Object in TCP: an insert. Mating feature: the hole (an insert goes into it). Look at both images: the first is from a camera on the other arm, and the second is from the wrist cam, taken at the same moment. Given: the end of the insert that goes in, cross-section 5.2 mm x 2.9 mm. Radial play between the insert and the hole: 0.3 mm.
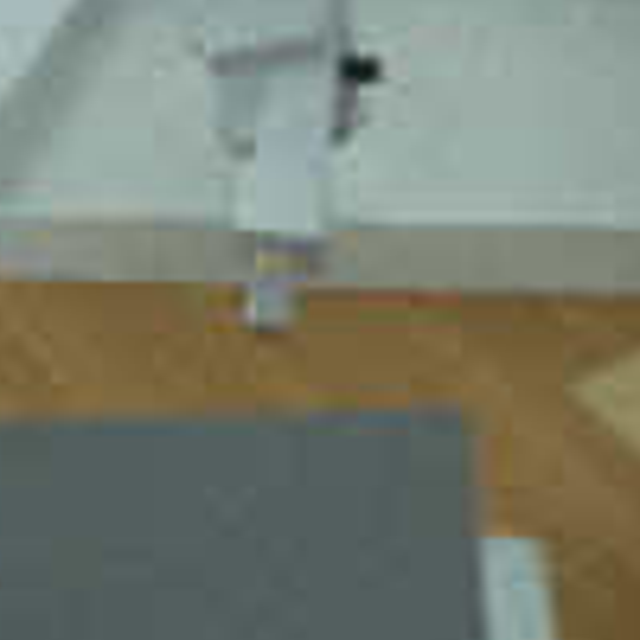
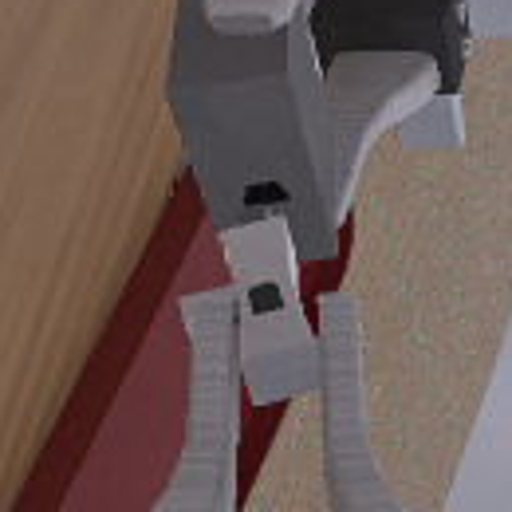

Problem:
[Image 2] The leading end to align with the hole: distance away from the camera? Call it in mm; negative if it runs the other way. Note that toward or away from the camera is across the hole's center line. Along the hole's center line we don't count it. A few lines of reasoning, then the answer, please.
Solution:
Image 2: leading end at (251, 217), hole at (264, 194)
Image 1: leading end at (268, 333), hole at (190, 459)
Let g be the gap along the axis, d the offset away from image 2's camera, and s the offset to the right in image 2
s ≈ -1.5 mm
In image 2 it looks 2.7 mm out along the axis: 0.68 g + 0.73 d + 0.01 s = 2.7
In image 1 it looks 8.8 mm out along the axis: 0.91 g - 0.13 d + 0.41 s = 8.8
Solving: g = 9.6 mm, d = -5.2 mm
=> 5.2
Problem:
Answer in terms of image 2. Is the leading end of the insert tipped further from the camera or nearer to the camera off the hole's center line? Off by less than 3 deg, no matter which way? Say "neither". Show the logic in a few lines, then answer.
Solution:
Leading end at (251, 217)
20 mm back along its center line: (273, 320)
If it were straight, that would be at (247, 348)
The difference has a component of 23.8 px nearer to the camera
At about 6.14 px/mm, that's 23.8 / 6.14 = 3.9 mm
Its back end leans asin(3.9 / 20) = 11° that way, so its leading end points further from the camera
=> further
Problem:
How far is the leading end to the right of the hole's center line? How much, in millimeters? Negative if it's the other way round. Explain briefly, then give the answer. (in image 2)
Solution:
Leading end at (251, 217), hole at (264, 194)
Gap along the axis ≈ 9.7 mm
Pushed straight in, it lands at (253, 162)
Its miss has a component of 12.1 px to the left
Scale that way ≈ 7.98 px/mm
Offset = 12.1 / 7.98 = 1.5 mm
=> -1.5
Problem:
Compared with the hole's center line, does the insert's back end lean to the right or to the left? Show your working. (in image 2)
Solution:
Leading end at (251, 217)
20 mm back along its center line: (273, 320)
If it were straight, that would be at (247, 348)
The difference has a component of 25.4 px to the right
At about 9.63 px/mm, that's 25.4 / 9.63 = 2.6 mm
Its back end leans asin(2.6 / 20) = 7° that way, so its leading end points to the left
=> right
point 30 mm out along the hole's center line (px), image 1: (189, 101)
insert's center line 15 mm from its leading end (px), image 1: (294, 141)
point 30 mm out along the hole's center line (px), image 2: (260, 381)
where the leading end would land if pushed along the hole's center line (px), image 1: (271, 458)
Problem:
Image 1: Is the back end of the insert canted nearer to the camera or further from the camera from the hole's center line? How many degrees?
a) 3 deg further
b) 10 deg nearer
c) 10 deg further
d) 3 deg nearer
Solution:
b
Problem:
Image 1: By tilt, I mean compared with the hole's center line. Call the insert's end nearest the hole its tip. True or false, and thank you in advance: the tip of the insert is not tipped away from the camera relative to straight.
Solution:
False
